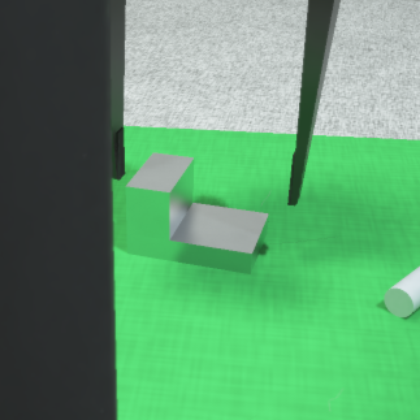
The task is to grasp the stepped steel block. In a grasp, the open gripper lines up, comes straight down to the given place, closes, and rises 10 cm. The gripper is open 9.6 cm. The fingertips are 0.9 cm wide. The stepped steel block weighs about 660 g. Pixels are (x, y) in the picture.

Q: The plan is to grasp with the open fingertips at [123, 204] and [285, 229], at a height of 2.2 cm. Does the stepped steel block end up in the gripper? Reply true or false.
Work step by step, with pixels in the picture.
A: Way in: clear.
The fingers overlap it by 2.1 cm from their tips.
Width at the pads: 2.5 cm
Once gripped, the pads press on it head-on.
Weight: about 660 g
Center of mass: [182, 216], 1.5 cm horizontally from the middle of where it's gripped
The pads can hold that.
Answer: true
